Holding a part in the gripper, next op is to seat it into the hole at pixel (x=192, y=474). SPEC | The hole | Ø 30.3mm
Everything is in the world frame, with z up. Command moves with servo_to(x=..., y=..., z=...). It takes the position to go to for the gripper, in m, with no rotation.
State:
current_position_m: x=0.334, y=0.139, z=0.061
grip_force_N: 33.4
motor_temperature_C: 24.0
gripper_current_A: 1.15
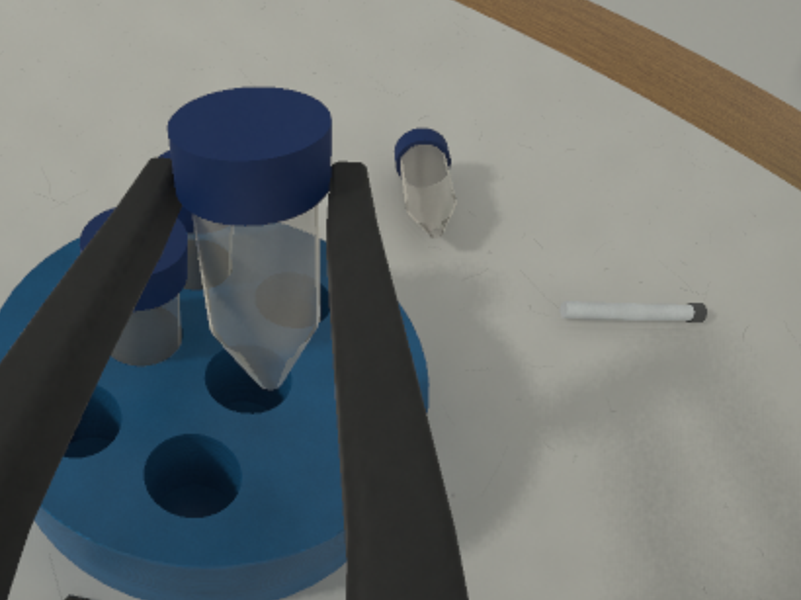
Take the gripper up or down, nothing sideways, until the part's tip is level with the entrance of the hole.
servo_to(x=0.334, y=0.139, z=0.030)
